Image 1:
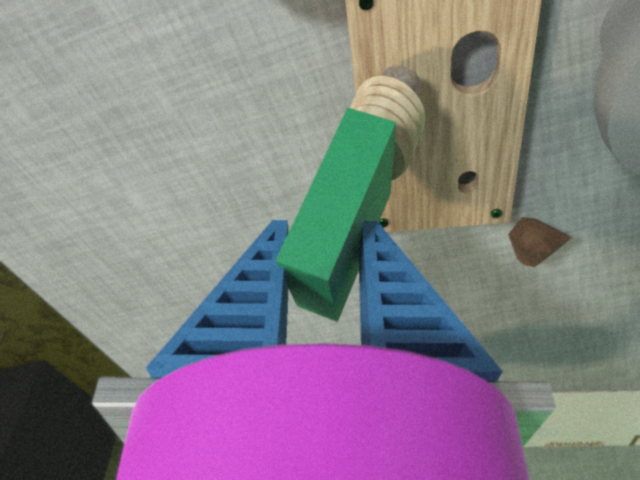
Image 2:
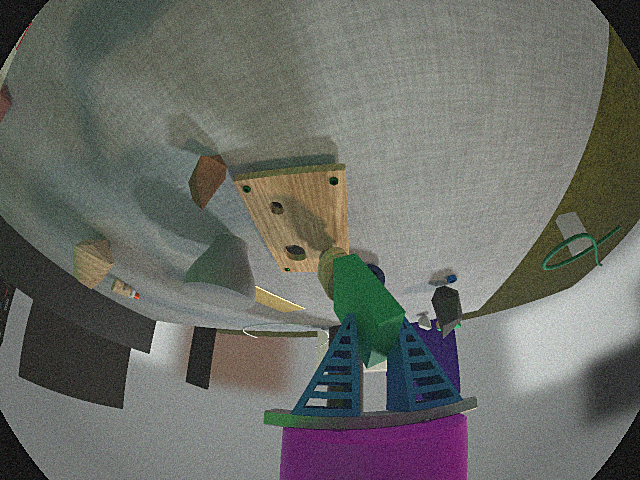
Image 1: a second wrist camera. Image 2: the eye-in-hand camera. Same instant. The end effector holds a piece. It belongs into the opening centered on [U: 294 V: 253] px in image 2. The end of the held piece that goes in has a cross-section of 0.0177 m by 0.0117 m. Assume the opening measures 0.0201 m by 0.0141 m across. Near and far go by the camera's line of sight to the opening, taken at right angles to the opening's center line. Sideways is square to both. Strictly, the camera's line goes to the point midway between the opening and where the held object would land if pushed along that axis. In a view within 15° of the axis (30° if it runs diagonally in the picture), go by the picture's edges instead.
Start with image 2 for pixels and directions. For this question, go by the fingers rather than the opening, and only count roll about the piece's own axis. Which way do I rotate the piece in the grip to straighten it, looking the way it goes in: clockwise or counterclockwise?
clockwise

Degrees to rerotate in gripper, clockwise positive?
+5°

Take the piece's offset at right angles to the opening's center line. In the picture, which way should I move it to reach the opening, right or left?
left

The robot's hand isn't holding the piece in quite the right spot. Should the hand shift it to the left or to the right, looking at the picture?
It should shift it to the left.

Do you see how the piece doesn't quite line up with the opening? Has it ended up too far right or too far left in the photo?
It's ended up too far right.

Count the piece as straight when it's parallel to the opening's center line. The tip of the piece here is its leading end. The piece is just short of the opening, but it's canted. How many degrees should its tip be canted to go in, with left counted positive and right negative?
-20°

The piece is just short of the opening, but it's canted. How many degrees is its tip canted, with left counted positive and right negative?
+20°

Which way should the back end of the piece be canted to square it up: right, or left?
It should be canted left.

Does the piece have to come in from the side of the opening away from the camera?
No

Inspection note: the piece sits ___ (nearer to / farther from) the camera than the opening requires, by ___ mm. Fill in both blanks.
Nearer to, 5 mm

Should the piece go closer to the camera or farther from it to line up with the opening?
Farther

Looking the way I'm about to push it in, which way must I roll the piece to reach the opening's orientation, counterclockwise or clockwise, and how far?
Counterclockwise, 8°.

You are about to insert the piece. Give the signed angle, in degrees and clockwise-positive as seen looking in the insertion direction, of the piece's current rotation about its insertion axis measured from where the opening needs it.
+8°

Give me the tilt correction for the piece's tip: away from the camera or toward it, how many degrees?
Toward the camera, 26°

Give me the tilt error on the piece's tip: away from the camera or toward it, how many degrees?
Away from the camera, 26°
